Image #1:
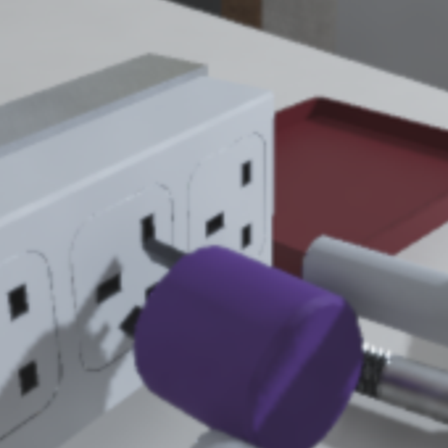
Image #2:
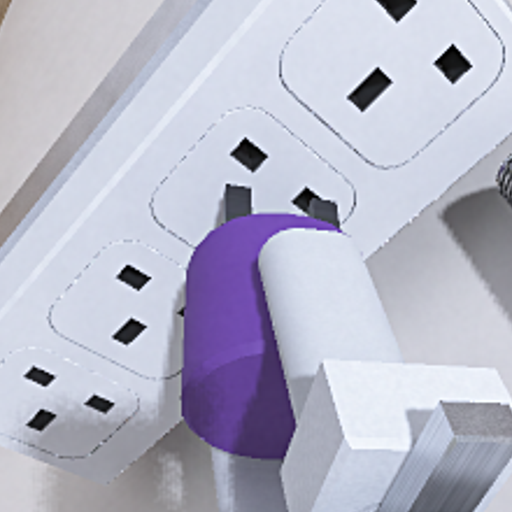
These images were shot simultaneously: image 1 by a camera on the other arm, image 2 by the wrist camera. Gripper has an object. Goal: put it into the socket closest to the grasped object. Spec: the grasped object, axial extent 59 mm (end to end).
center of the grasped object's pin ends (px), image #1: (145, 297)
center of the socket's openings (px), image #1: (127, 277)
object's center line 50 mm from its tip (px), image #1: (283, 369)
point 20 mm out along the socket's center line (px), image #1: (185, 298)
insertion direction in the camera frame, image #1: [-0.83, -0.27, 0.50]
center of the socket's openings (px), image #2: (255, 205)
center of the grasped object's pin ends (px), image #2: (271, 226)
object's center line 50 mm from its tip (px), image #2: (281, 377)
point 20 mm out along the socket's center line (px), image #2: (266, 249)
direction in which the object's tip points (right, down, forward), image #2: [-0.03, -0.78, 0.62]
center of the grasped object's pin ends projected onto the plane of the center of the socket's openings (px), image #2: (267, 213)
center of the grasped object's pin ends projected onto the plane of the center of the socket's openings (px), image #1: (128, 291)
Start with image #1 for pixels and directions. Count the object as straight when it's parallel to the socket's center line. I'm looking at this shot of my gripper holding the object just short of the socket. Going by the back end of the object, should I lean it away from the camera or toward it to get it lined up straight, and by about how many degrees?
Away from the camera, 7°
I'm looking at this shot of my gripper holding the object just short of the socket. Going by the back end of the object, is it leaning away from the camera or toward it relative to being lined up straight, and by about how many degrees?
Toward the camera, 7°
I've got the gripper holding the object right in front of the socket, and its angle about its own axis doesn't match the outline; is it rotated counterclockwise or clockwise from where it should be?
It's rotated 31° counterclockwise from where it should be.
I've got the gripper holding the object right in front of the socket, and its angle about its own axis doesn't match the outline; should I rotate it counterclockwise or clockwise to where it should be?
Rotate it 31° clockwise.
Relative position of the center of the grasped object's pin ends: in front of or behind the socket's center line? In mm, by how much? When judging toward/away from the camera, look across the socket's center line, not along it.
behind, 2.8 mm
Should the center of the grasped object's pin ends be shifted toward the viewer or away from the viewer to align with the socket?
toward
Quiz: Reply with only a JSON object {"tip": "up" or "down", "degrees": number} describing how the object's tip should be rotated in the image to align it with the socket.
{"tip": "down", "degrees": 5}
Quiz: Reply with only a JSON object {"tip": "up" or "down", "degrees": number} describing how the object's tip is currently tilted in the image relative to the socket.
{"tip": "up", "degrees": 5}
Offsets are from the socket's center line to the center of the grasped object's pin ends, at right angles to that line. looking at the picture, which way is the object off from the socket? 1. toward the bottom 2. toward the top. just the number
1
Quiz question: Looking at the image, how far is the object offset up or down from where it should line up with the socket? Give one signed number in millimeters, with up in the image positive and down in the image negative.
-3.4 mm
